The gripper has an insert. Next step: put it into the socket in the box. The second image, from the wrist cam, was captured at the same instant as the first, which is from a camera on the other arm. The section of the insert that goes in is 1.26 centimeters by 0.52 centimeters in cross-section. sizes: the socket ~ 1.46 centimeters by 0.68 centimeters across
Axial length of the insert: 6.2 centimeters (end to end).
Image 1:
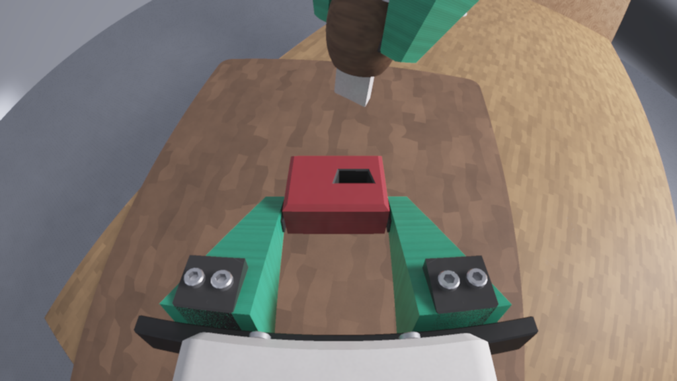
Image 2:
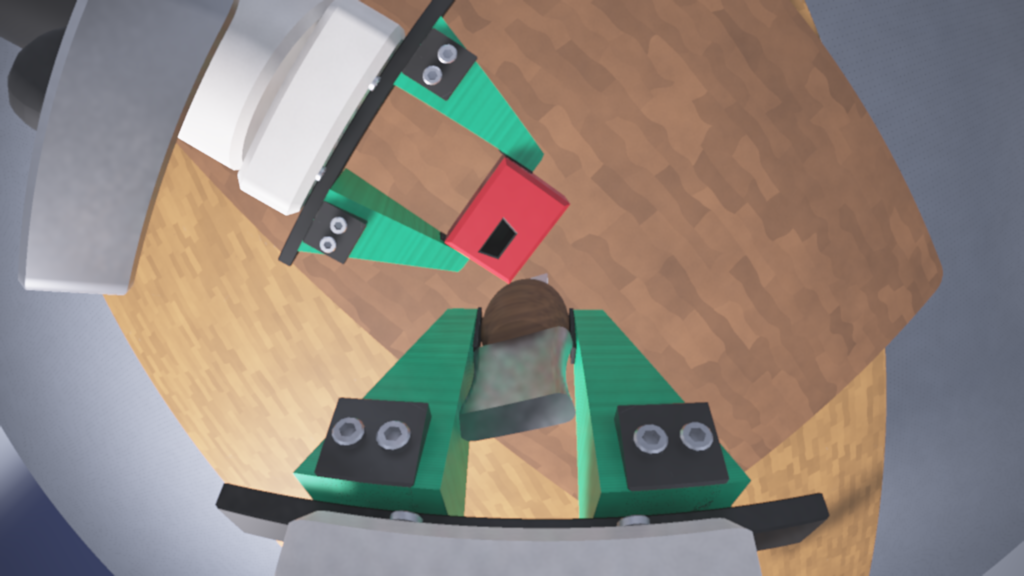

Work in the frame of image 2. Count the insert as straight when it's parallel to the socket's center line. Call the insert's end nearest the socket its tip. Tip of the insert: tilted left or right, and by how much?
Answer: Right by 7.7°
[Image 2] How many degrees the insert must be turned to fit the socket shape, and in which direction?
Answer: 34.7° counterclockwise
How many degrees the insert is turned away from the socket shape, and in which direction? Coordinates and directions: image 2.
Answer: 34.7° clockwise
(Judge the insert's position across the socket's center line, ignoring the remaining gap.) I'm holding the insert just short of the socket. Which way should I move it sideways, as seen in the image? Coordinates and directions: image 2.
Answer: Left.
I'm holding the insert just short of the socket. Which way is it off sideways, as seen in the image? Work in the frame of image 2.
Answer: Right.
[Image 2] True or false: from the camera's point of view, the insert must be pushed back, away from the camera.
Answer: False
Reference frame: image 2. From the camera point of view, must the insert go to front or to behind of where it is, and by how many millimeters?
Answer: To front, 6.8 mm
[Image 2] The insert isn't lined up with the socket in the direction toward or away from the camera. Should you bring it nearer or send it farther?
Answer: Nearer
